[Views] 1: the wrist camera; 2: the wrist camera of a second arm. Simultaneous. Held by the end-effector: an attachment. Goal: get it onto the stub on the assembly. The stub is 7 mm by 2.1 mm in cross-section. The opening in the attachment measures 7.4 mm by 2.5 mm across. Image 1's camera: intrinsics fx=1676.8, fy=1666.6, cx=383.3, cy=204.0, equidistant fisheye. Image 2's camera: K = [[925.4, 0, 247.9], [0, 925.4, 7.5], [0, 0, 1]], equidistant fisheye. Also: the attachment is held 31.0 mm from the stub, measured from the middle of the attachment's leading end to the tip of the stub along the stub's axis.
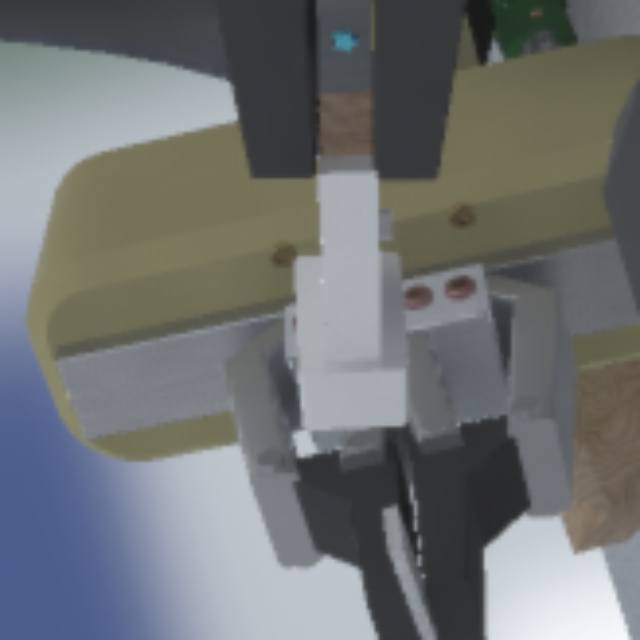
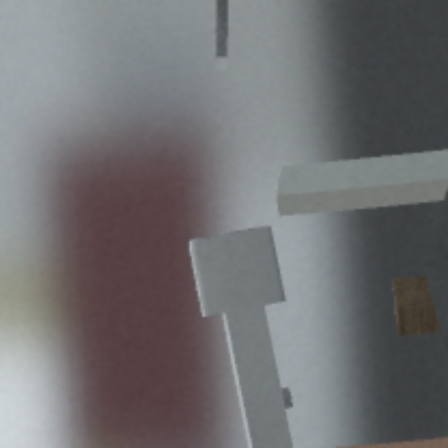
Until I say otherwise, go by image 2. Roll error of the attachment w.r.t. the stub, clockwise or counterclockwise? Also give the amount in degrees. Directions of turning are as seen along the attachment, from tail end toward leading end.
clockwise, 3°
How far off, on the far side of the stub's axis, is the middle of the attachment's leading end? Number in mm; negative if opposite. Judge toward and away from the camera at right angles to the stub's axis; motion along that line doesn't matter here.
-3.1
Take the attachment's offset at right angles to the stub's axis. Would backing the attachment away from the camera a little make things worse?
No
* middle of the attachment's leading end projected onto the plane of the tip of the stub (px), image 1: (399, 507)
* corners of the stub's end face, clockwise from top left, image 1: (382, 509), (397, 506), (403, 547), (387, 550)
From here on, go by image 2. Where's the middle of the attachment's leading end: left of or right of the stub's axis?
right
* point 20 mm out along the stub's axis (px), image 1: (362, 443)
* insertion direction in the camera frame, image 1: [0.20, 0.69, 0.70]
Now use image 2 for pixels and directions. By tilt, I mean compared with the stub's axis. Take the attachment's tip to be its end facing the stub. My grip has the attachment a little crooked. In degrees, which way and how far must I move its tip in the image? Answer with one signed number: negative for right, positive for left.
-11°
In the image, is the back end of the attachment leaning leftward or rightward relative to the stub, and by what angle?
Rightward, 11°
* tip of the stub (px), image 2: (221, 63)
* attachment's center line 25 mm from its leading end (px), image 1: (348, 242)
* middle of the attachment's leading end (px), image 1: (352, 370)
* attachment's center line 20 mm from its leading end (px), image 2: (251, 356)
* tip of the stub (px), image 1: (392, 528)
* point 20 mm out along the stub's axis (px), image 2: (220, 175)
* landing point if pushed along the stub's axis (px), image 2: (228, 57)
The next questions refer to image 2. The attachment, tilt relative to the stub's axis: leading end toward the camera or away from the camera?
toward
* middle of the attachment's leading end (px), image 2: (228, 236)
